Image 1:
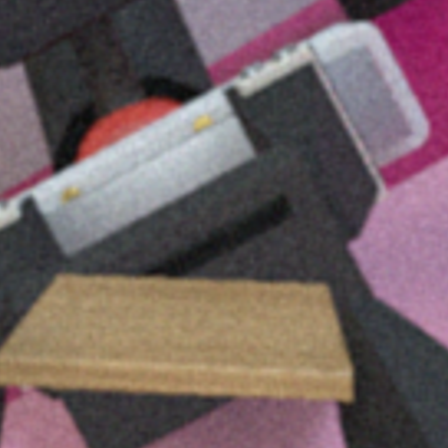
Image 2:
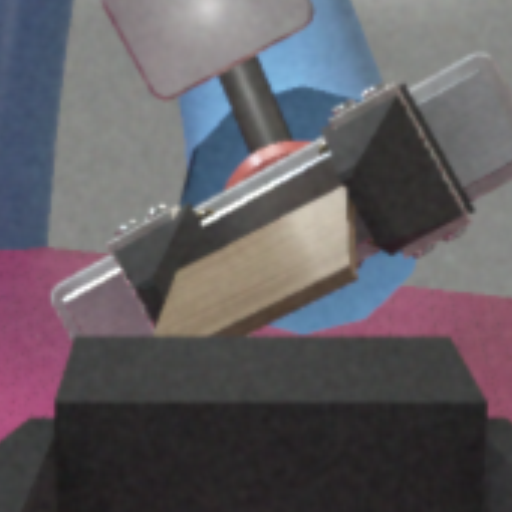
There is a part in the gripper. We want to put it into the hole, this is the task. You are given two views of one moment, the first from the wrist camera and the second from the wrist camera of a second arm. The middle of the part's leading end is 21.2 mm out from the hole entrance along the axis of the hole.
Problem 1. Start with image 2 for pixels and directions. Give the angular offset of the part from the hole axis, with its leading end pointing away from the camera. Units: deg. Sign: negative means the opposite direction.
+2
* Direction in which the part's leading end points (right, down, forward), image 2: [-0.09, 0.27, -0.96]
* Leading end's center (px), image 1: (190, 290)
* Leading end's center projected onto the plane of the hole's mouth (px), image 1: (182, 263)
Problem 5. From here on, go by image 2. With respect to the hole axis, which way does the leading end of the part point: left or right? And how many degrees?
Left, 6°
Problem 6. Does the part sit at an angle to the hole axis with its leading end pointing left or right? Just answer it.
Left
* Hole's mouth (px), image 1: (181, 262)
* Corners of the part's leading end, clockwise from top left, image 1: (58, 274), (325, 284), (325, 305), (58, 295)
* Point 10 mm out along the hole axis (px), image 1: (185, 274)
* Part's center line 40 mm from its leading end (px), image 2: (262, 244)
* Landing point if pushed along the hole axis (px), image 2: (252, 378)
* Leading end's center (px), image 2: (247, 325)
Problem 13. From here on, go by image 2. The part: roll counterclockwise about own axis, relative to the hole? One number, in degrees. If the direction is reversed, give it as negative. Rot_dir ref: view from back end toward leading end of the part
-29
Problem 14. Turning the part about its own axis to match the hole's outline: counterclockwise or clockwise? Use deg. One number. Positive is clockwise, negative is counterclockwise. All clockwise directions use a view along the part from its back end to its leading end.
-29
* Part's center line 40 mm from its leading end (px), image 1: (174, 365)
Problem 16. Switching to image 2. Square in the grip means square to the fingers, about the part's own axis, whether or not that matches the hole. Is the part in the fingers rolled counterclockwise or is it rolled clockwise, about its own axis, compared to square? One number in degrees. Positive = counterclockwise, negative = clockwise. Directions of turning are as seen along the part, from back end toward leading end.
0
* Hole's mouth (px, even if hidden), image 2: (252, 376)
